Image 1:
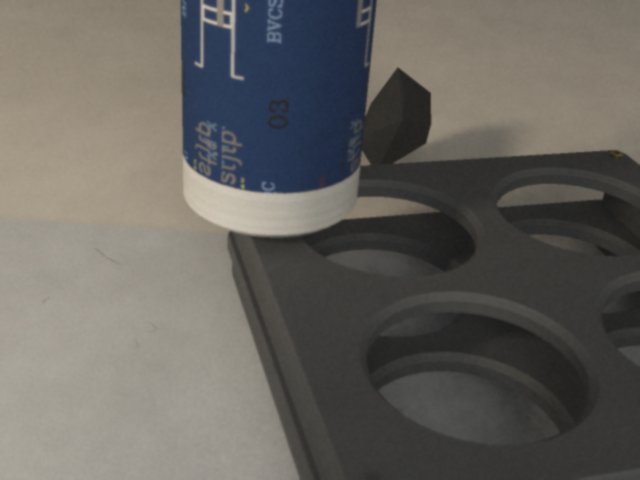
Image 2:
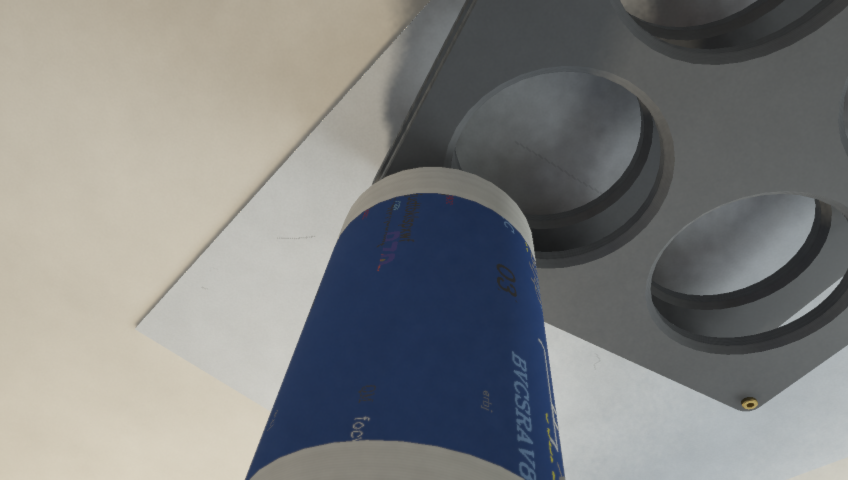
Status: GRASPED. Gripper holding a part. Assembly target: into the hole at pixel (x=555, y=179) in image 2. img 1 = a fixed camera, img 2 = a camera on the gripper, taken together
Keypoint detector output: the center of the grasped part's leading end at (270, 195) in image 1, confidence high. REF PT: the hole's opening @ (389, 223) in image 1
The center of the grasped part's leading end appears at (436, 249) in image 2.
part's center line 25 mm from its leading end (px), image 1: (273, 123)
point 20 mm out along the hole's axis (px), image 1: (396, 166)
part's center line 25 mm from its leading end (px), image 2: (429, 306)
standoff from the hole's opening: 3 mm
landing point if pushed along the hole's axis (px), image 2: (437, 243)
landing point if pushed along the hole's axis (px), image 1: (270, 204)
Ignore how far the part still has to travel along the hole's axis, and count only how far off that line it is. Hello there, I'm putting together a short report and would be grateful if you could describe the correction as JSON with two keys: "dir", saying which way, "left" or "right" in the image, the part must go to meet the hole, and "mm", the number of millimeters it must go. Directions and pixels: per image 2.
{"dir": "right", "mm": 33}
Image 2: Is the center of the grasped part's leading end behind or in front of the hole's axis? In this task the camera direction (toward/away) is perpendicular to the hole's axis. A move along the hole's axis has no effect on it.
behind
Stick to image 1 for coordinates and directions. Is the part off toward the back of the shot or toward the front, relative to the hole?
Toward the back
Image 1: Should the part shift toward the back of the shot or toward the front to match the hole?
Toward the front
